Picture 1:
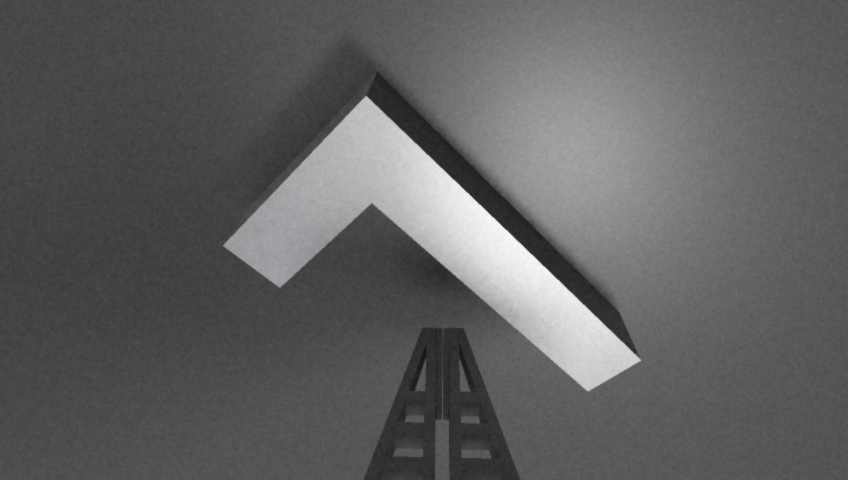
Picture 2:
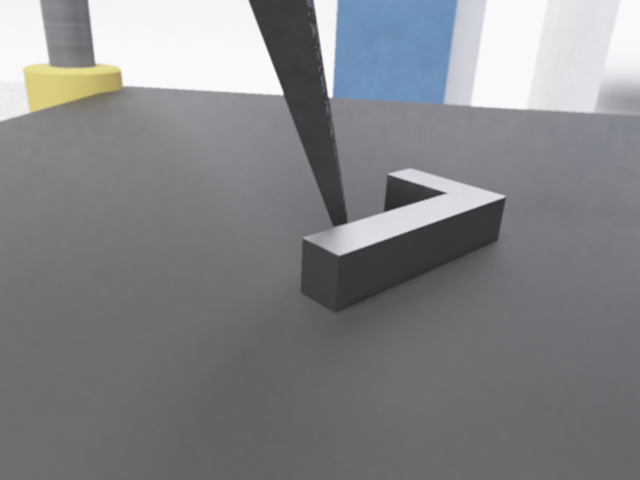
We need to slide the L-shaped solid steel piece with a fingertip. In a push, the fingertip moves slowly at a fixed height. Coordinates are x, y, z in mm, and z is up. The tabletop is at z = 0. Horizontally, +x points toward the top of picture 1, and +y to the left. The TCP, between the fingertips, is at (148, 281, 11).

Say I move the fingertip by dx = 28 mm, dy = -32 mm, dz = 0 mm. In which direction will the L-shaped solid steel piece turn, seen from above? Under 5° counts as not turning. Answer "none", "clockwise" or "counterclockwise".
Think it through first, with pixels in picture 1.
The push goes from (442, 333) to (587, 241).
In picture 1, it goes mostly right.
The center of mass is at (444, 234).
The push's line passes below the center of mass.
Pushing right, below the center of mass, turns it counterclockwise.
Answer: counterclockwise
